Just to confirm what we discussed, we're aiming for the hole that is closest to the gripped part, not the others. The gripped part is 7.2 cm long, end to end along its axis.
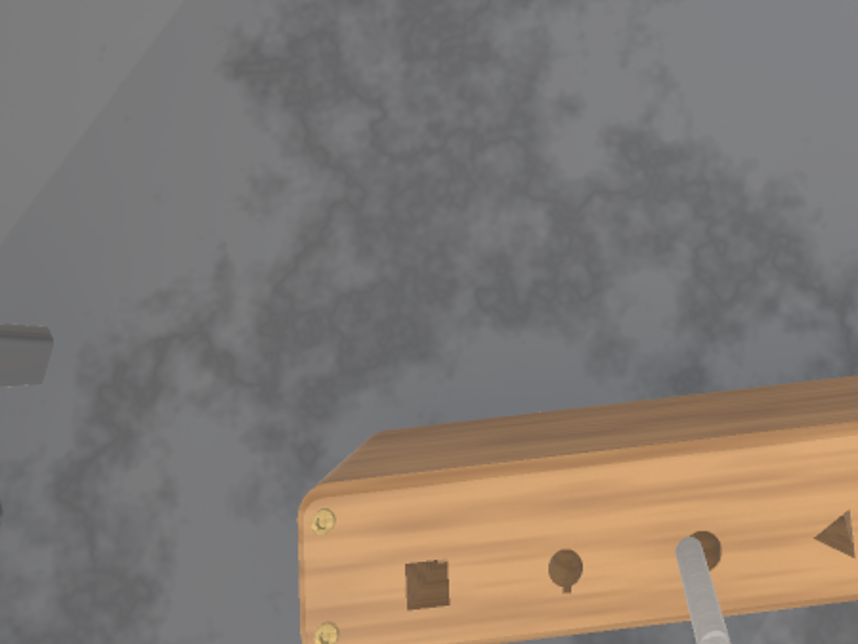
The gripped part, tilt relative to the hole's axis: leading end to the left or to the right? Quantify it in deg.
Left, 9 degrees
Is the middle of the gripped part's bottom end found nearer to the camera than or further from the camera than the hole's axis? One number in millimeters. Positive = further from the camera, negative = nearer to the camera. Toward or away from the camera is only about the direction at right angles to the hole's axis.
-0.2
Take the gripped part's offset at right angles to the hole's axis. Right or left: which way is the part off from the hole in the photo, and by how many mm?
Left, 2.5 mm
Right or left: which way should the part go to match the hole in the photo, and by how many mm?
Right, 2.5 mm
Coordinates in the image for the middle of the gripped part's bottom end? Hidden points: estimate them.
x=688, y=550
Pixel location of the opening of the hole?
x=702, y=551
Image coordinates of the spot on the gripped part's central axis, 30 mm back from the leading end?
x=713, y=641
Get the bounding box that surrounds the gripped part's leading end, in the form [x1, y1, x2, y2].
[678, 538, 699, 562]
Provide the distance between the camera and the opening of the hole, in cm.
20.3 cm
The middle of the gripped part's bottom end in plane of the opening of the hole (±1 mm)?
Yes
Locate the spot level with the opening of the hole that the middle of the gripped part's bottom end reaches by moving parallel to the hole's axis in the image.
x=688, y=549
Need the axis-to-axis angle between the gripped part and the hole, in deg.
9 degrees
